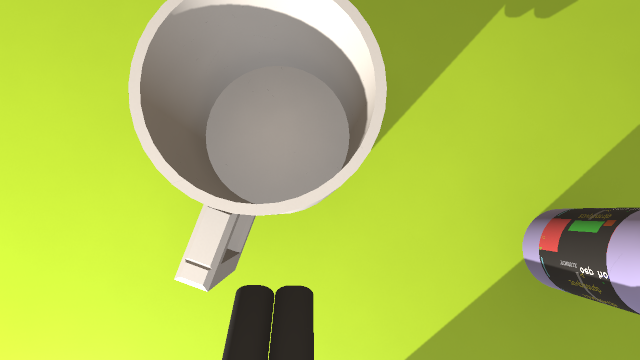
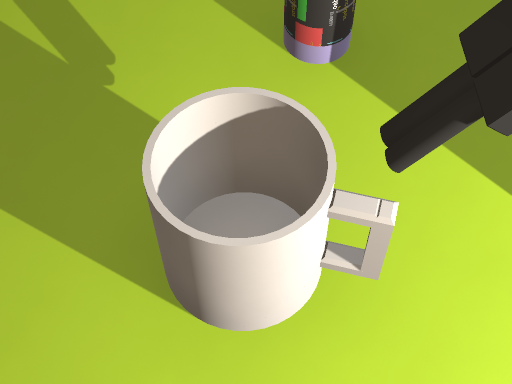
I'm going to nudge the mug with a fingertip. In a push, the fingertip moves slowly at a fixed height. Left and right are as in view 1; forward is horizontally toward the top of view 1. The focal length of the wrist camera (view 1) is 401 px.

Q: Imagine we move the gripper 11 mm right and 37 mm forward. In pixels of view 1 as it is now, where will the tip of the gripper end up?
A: (308, 178)

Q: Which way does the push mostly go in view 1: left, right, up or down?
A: up

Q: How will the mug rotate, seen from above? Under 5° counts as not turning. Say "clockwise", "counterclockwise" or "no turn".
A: counterclockwise

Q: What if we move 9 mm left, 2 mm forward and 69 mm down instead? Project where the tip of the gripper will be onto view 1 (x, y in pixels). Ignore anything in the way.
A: (266, 262)

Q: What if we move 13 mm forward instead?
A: (275, 252)

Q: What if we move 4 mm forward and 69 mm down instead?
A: (286, 258)

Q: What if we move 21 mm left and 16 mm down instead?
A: (219, 285)
